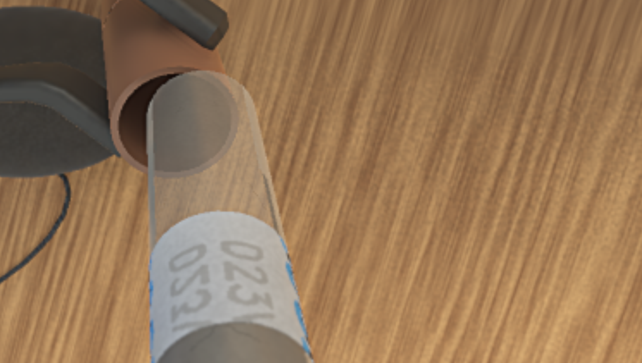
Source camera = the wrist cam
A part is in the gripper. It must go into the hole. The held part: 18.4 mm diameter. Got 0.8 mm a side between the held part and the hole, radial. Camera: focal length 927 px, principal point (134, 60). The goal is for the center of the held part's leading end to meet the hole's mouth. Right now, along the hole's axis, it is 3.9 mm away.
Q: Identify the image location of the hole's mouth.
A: (174, 124)

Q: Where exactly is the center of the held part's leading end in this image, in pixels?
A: (201, 116)

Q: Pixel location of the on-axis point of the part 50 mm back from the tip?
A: (225, 322)

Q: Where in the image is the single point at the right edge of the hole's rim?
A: (230, 111)

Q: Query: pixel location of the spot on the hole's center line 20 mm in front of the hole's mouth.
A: (188, 188)

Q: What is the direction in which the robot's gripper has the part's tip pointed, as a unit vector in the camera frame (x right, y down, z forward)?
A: [0.00, -0.45, 0.90]

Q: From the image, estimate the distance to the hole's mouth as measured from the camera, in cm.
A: 16.2 cm

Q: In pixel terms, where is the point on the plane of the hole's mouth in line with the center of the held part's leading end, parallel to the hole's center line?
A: (198, 104)

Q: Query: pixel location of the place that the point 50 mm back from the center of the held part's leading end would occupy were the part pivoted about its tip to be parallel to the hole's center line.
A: (255, 320)

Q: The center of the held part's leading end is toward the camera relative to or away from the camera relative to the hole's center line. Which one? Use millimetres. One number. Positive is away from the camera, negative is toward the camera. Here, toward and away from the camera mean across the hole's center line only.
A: -2.7

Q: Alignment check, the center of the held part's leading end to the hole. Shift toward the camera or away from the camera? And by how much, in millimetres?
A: Away, 2.7 mm

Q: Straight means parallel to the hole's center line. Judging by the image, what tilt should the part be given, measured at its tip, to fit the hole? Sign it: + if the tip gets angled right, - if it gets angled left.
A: -4°

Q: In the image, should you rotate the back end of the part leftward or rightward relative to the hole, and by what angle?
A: Rightward, 4°

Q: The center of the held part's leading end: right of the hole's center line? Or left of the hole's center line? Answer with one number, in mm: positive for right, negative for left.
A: 4.7

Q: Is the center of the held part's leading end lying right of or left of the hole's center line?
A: Right
